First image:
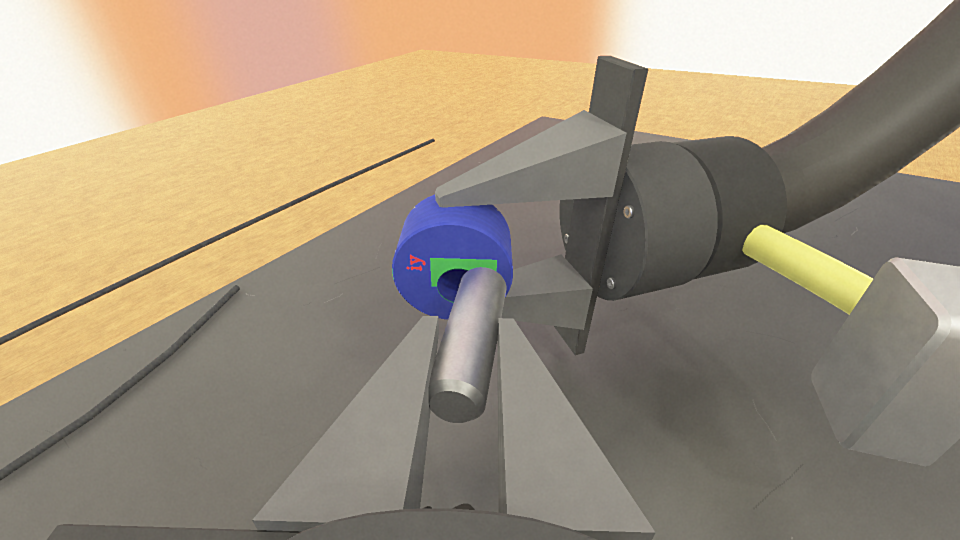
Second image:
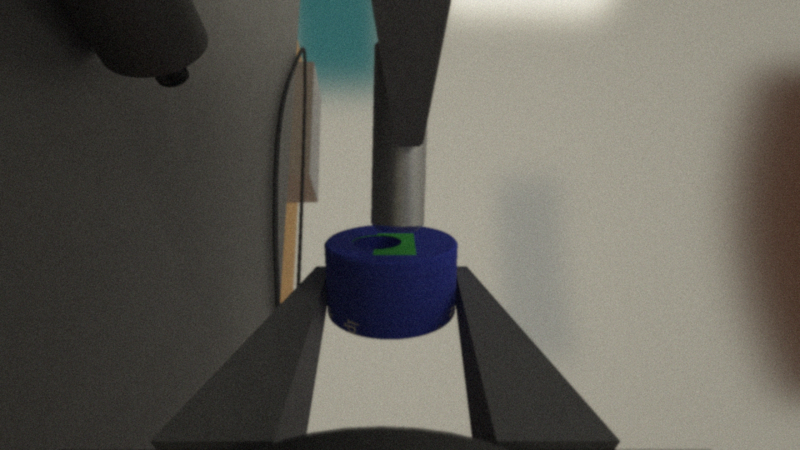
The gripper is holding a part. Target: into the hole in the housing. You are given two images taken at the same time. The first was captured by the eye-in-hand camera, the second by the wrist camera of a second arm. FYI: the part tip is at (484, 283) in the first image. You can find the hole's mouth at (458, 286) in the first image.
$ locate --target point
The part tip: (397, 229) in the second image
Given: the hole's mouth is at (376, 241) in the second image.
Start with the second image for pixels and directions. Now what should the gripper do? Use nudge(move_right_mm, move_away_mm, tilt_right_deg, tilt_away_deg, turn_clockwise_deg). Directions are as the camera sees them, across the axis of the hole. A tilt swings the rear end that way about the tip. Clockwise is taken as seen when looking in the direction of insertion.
nudge(-6.4, 9.4, -2, -8, 0)

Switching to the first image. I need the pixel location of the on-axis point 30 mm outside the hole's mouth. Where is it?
(453, 344)

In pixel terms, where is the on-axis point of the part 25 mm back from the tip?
(472, 330)

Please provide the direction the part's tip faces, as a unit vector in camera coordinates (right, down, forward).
[0.15, -0.55, 0.82]

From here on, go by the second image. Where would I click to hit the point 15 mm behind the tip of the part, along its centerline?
(398, 179)

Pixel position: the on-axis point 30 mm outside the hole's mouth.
(375, 148)

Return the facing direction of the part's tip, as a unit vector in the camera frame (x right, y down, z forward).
[-0.03, 0.99, 0.11]

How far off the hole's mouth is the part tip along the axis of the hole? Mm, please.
6 mm

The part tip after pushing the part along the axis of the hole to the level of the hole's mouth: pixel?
(397, 250)

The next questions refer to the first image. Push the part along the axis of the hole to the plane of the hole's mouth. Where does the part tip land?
(484, 272)

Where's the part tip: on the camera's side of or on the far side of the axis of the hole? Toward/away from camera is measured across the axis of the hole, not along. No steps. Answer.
Camera's side

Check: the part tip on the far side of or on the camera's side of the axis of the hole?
Camera's side
